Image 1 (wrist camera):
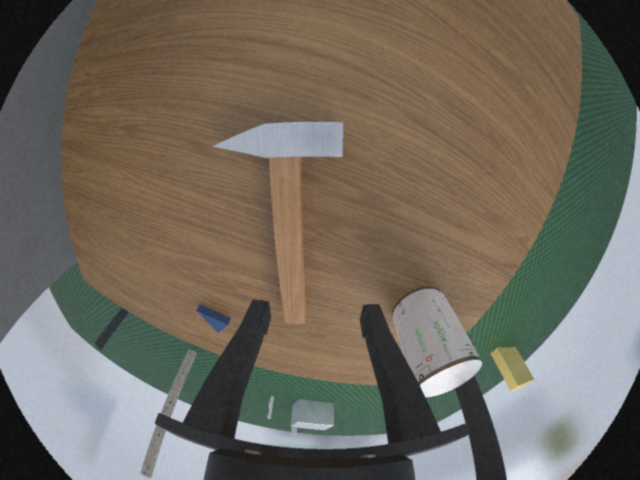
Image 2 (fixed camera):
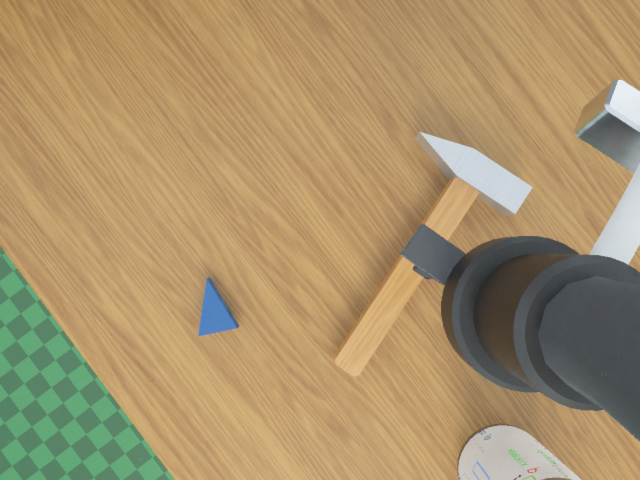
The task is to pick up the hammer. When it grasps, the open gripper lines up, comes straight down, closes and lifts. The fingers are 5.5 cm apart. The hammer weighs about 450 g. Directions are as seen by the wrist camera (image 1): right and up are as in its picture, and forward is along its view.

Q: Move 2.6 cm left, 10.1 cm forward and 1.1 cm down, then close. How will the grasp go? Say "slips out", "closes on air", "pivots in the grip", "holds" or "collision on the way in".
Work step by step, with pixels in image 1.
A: Open fingertips: (268, 288) and (318, 291)
Their height above the table: 0.8 cm
Way in: clear.
The fingers overlap it by 1.1 cm from their tips.
Width at the pads: 2.3 cm
Once gripped, the pads press on it head-on.
Weight: about 450 g
Center of mass: (289, 153), 13.8 cm horizontally from the middle of where it's gripped
That's more twist than the pads can resist.
Answer: pivots in the grip

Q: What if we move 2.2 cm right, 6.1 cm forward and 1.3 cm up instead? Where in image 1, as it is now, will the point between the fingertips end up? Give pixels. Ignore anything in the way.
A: (342, 274)

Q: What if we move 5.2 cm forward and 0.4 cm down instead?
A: (316, 295)

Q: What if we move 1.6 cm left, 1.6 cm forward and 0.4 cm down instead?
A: (292, 308)

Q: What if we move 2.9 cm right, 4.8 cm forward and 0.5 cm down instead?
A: (351, 298)

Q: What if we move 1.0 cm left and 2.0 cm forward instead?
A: (301, 302)

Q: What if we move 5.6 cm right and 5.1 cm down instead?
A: (396, 374)

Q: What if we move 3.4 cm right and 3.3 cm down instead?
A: (368, 356)

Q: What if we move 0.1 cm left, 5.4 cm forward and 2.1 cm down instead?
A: (315, 313)
